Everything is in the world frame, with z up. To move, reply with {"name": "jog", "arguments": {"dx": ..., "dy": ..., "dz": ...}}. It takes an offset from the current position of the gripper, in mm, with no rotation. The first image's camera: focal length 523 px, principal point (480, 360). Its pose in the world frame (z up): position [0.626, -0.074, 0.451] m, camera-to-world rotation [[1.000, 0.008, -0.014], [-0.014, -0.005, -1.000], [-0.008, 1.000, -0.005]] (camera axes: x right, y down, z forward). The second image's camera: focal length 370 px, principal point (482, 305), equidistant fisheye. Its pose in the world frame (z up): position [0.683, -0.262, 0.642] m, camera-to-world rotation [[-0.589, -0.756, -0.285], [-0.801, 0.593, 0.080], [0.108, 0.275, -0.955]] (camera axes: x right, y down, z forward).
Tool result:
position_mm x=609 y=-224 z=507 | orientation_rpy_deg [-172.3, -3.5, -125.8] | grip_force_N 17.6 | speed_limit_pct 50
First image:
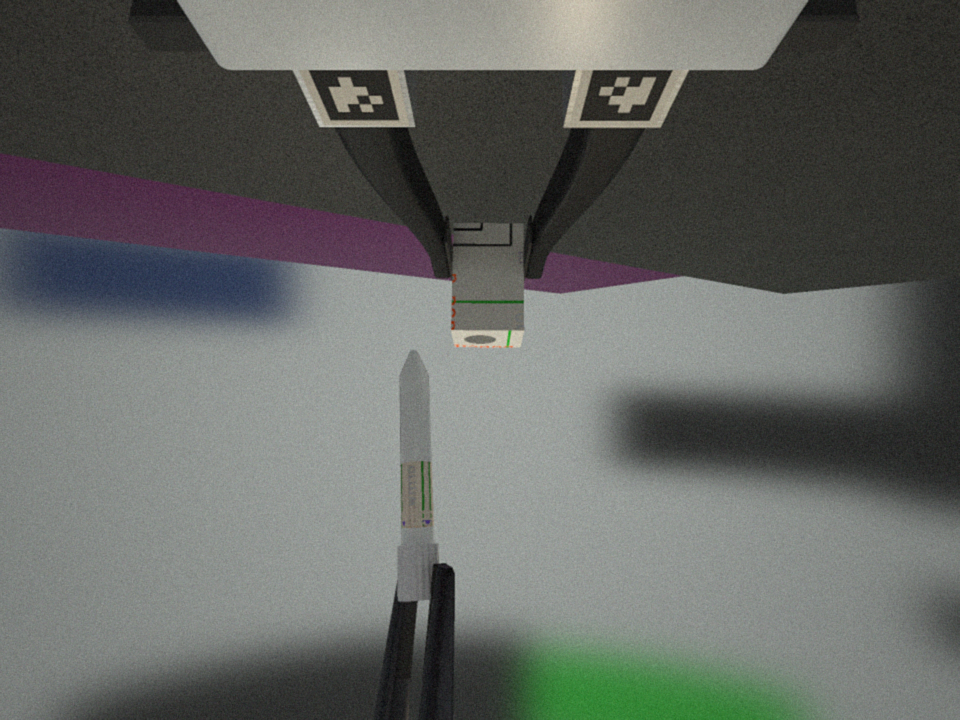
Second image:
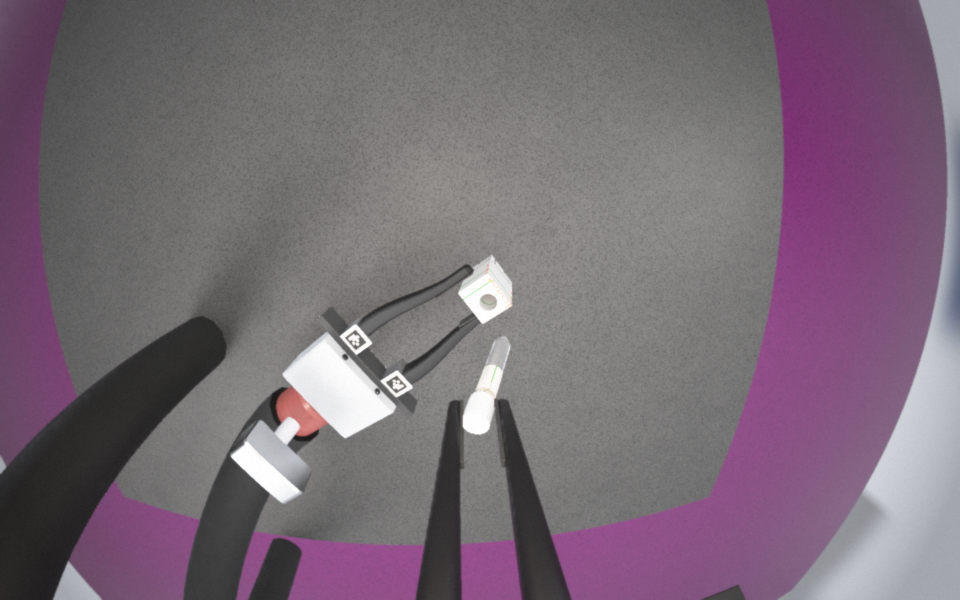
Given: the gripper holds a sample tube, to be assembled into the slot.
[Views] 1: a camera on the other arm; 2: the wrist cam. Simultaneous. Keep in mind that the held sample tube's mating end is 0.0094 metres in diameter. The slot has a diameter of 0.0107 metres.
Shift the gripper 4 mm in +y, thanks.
{"name": "jog", "arguments": {"dx": 0, "dy": 4, "dz": 0}}
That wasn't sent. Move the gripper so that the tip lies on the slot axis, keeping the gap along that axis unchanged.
{"name": "jog", "arguments": {"dx": 21, "dy": -4, "dz": 1}}
